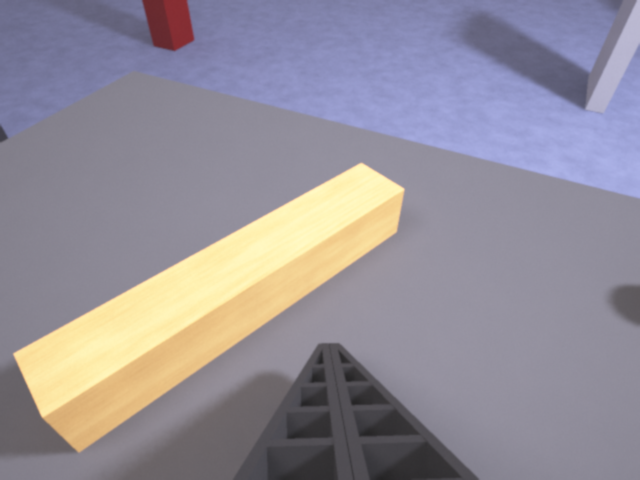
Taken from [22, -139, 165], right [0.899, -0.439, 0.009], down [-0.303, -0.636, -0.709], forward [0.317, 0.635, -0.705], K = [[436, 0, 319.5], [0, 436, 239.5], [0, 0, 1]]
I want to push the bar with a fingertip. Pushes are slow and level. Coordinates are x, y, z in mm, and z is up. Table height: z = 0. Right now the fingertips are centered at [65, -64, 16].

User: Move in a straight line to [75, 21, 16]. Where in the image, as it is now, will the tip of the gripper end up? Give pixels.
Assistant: [272, 216]

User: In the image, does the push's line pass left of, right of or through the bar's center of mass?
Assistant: Right of it

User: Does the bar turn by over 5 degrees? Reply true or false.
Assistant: true

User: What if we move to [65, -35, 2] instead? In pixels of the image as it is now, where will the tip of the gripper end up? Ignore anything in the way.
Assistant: [299, 321]
